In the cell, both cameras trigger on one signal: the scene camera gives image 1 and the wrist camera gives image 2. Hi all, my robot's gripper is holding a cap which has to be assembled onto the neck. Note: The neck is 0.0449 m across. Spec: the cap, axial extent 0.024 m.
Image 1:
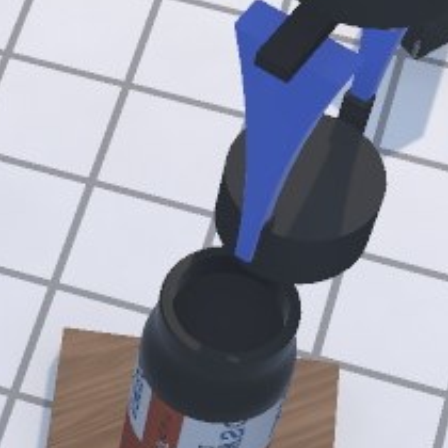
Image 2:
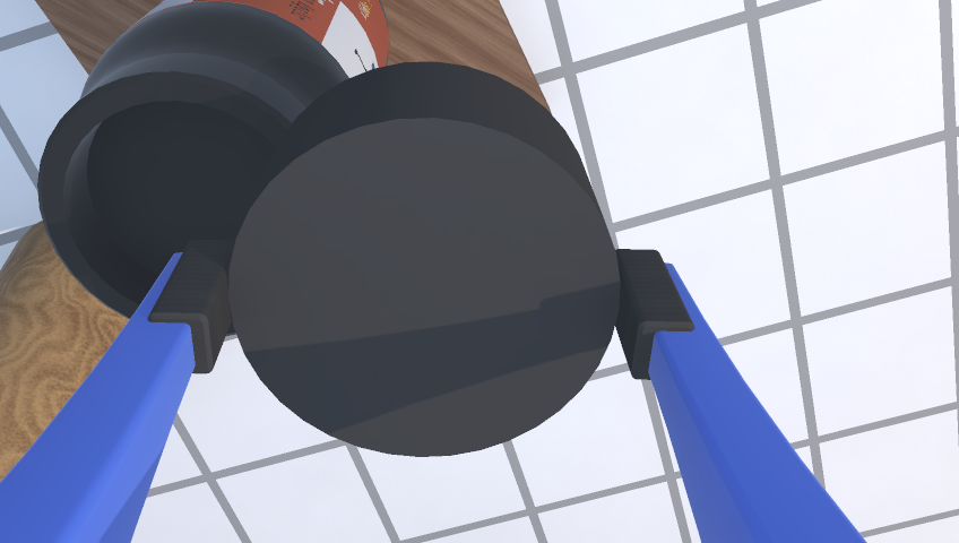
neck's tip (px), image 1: (230, 302)
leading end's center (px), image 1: (292, 219)
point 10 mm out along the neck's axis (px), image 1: (235, 285)
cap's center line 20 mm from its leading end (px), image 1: (302, 182)
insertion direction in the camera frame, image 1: [0.02, 0.46, 0.89]
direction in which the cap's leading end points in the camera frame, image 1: [0.02, 0.46, 0.89]
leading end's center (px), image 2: (428, 223)
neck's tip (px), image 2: (187, 217)
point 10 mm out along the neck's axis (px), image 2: (170, 246)
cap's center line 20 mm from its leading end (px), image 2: (426, 288)
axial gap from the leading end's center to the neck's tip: 2.9 mm
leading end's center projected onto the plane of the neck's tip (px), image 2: (428, 215)
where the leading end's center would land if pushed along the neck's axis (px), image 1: (290, 225)
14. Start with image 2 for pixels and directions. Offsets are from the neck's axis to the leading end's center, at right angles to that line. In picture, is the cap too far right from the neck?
Yes
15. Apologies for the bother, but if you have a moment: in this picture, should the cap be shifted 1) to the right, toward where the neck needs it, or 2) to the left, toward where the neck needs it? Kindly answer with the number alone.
2
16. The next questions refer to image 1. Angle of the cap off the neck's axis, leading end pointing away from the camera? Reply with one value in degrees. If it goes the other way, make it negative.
0
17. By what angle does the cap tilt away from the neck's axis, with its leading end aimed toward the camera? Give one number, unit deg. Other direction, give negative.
0
